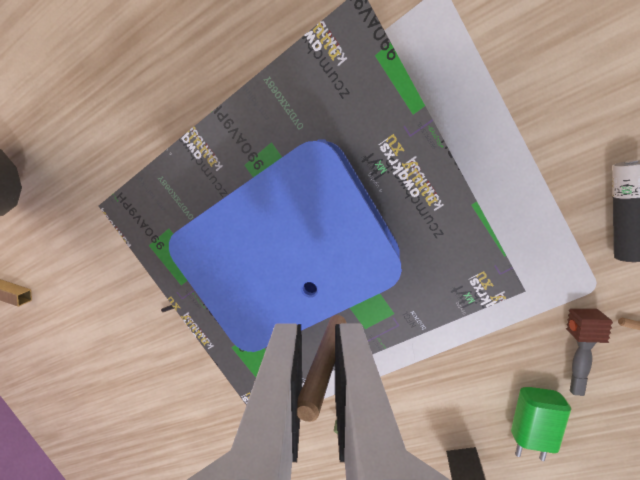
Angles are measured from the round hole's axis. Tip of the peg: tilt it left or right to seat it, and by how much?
Left by 2.4°

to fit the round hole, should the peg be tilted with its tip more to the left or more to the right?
left

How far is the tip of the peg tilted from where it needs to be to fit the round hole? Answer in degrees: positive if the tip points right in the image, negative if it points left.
+2.4°

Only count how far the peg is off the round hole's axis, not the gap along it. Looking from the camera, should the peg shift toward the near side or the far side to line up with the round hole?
Far side

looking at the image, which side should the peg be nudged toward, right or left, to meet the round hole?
left

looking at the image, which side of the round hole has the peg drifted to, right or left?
right

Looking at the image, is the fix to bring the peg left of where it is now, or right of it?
The fix is to bring it left.
